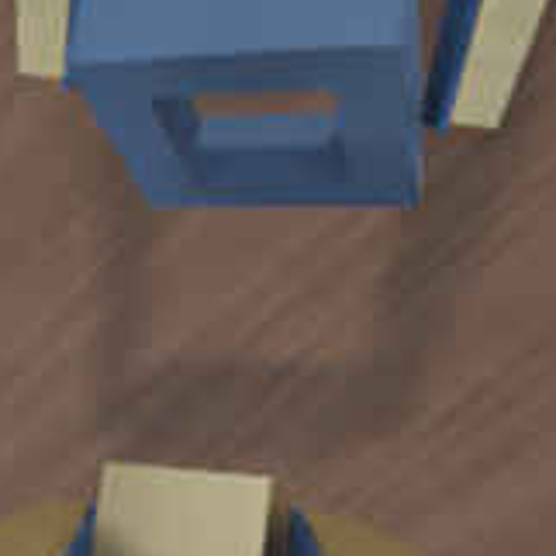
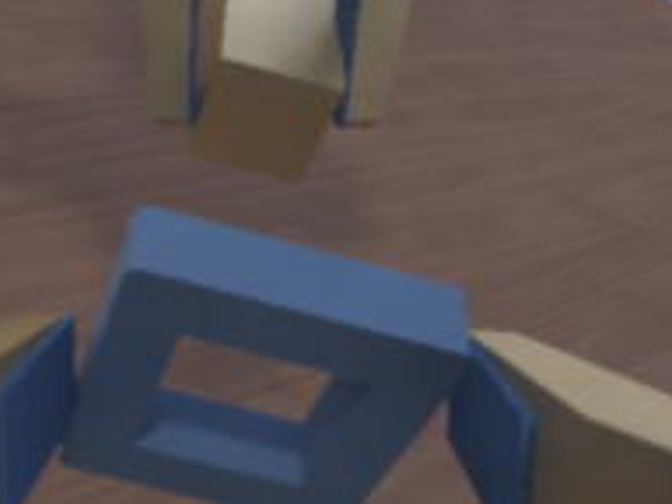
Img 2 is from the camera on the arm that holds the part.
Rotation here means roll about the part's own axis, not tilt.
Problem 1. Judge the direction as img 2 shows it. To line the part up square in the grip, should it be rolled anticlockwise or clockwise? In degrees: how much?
Anticlockwise, 18.0°

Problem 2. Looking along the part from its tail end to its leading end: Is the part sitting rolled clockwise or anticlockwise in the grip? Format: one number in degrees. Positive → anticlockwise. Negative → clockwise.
-18.0

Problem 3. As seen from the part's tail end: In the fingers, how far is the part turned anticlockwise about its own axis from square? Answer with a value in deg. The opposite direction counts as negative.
-18.0

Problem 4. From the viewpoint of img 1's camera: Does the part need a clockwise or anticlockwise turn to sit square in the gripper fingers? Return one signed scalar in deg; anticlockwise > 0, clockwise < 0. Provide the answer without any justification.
-18.0
